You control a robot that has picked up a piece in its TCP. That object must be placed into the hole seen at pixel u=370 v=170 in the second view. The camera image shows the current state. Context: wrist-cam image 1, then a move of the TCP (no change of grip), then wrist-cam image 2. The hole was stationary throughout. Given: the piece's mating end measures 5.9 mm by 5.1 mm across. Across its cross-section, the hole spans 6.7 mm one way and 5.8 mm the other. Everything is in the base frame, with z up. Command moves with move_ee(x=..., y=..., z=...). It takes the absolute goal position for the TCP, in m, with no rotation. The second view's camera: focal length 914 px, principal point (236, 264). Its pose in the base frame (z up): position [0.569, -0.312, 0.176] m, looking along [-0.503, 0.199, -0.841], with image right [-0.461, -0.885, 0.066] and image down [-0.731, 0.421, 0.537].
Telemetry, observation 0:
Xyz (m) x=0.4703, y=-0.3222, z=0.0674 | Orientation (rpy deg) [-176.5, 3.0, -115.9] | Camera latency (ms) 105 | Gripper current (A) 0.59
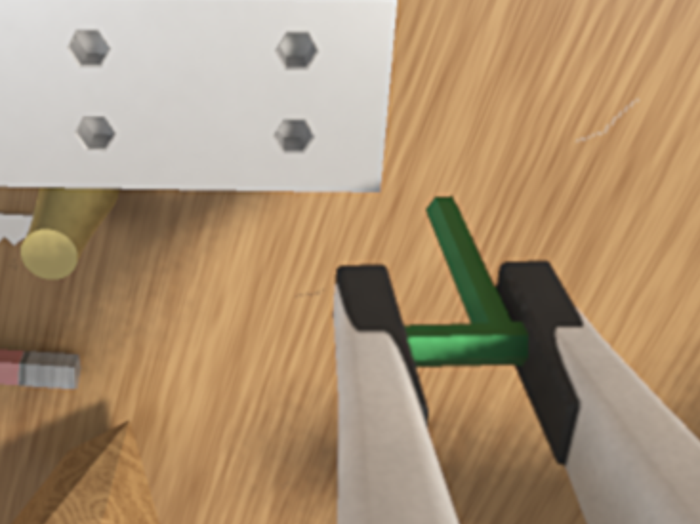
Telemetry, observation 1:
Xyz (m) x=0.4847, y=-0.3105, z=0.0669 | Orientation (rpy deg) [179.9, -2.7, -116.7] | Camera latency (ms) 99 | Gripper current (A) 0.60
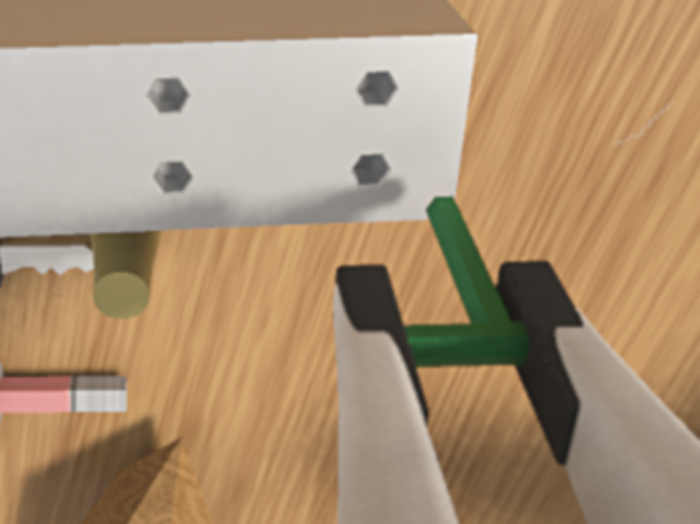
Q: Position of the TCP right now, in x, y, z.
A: x=0.4847, y=-0.3105, z=0.0669
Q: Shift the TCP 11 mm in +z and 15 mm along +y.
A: move_ee(x=0.4847, y=-0.2955, z=0.0779)
